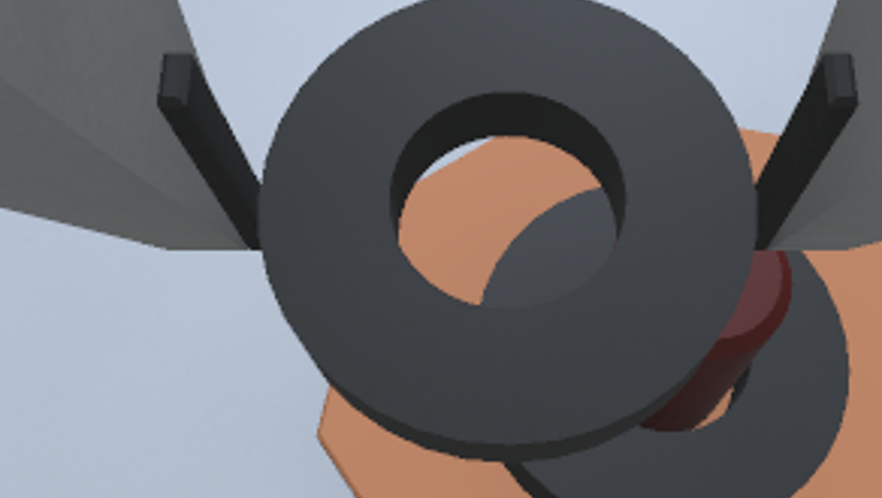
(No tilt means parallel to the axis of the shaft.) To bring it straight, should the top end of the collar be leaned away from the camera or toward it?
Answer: Lean it 5 degrees away from the camera.
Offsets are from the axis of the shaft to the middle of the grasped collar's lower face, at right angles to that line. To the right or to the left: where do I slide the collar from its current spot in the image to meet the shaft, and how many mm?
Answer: To the right, 18.9 mm
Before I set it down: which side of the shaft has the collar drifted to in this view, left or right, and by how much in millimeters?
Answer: Left, 18.9 millimeters
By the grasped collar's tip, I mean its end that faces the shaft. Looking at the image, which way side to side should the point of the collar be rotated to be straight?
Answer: Left
